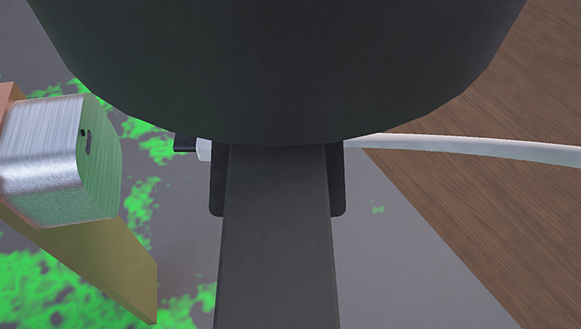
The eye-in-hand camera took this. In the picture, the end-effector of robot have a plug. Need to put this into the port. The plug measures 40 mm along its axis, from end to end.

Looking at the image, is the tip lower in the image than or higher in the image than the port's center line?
lower
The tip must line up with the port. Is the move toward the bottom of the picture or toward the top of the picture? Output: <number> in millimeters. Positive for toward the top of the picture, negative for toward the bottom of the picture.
+2.5
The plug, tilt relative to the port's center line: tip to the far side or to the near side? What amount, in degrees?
7 degrees to the far side
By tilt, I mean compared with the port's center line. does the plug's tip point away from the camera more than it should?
yes
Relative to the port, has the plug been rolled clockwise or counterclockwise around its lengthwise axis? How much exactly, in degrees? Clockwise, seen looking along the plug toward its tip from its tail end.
0 degrees
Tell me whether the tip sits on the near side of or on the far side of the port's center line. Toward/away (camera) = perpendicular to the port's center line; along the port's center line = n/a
near side
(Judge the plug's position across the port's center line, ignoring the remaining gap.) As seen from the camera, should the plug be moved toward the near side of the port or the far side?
far
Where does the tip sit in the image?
(175, 139)
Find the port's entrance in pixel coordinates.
(88, 142)
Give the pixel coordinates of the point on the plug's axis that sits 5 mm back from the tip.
(192, 139)
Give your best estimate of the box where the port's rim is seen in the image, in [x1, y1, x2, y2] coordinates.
[85, 129, 91, 155]
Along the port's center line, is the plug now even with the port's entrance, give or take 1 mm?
no
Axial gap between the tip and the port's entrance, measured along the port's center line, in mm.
24.8 mm
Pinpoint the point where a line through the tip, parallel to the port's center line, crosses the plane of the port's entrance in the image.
(85, 151)
